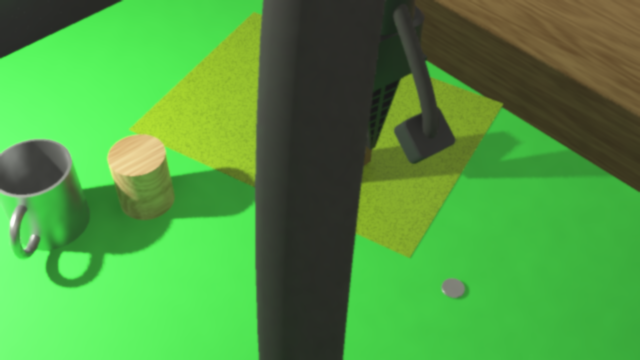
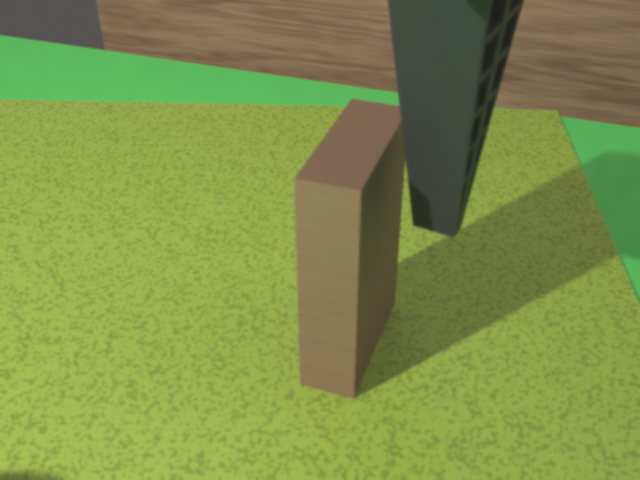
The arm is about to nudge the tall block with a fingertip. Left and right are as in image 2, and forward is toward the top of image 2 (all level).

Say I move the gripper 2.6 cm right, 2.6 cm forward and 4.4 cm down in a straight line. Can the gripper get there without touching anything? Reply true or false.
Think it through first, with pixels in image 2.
Path of the gripper's tip: (436, 226) to (486, 280)
Height above the table: 5.8 cm to 1.4 cm
Nothing is in the way.
Answer: true
